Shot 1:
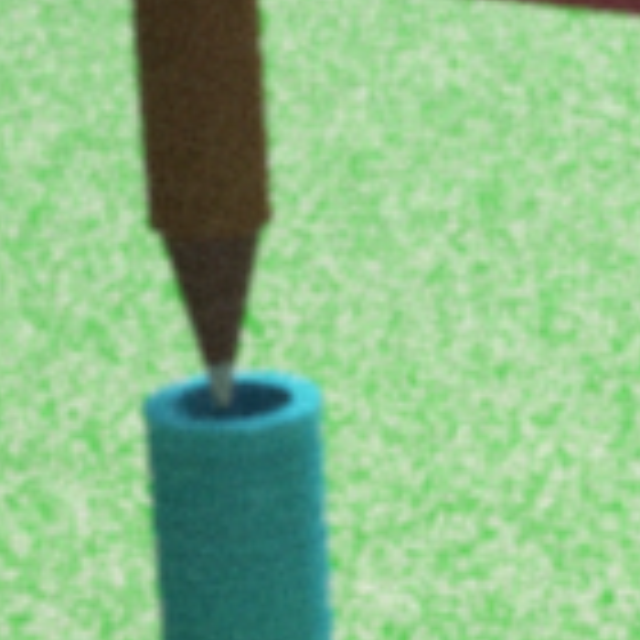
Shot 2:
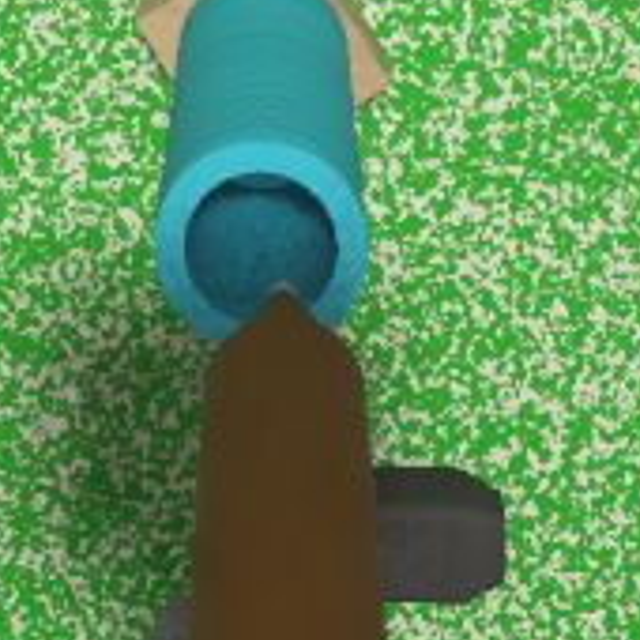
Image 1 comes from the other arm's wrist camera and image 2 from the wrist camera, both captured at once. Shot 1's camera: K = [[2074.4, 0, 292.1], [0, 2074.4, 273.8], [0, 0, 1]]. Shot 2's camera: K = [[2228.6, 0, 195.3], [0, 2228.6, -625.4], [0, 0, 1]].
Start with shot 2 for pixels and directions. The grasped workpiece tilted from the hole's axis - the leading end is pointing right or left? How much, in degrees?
0 degrees

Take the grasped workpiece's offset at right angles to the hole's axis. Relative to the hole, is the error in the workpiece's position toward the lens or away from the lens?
Away from the lens

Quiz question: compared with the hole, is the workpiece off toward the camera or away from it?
Away from it
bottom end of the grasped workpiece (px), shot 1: (222, 404)
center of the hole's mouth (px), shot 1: (231, 399)
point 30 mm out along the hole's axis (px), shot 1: (217, 186)
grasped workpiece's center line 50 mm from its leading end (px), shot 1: (197, 34)
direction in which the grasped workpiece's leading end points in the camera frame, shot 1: [0.05, 0.96, 0.27]
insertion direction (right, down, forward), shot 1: [0.05, 0.96, 0.27]
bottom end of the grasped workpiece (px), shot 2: (282, 287)
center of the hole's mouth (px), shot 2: (260, 248)
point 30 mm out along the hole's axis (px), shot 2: (259, 374)
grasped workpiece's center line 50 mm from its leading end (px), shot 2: (285, 528)
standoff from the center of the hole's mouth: 1 mm
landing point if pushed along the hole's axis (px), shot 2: (282, 283)
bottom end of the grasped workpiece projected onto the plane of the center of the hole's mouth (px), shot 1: (223, 411)

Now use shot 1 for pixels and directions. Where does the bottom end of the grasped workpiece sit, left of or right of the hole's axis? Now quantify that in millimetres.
left, 1 mm

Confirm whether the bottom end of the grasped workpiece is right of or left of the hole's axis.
left
